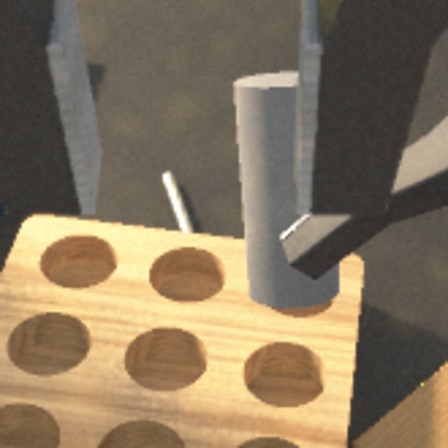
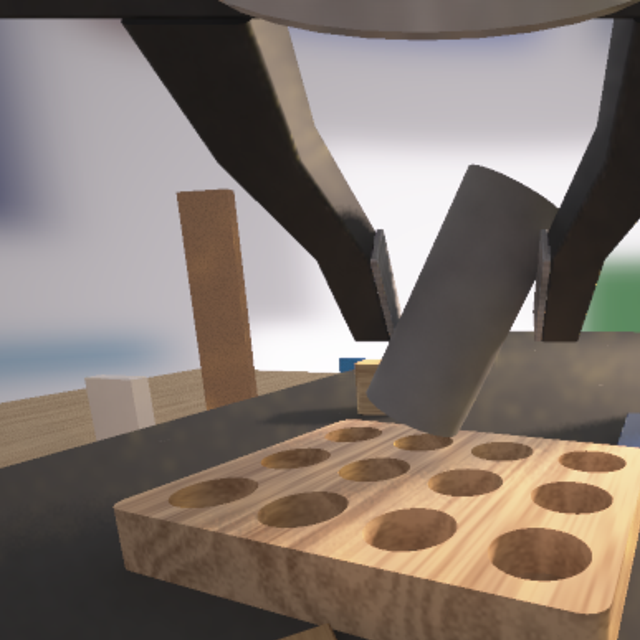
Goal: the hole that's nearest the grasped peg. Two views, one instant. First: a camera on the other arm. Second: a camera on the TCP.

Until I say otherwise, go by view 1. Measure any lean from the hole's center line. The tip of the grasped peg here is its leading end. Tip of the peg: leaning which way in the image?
Right
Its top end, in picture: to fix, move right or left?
right
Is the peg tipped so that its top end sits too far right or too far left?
left
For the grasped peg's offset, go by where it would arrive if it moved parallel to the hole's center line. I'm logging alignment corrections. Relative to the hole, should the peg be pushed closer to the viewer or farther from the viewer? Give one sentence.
It should be pushed closer to the viewer.
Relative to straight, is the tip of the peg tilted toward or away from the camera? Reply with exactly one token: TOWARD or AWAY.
TOWARD
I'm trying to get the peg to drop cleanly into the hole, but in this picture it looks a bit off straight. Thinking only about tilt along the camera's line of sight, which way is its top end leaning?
Away from the camera
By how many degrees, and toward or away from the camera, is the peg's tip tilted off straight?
26 degrees, toward the camera.
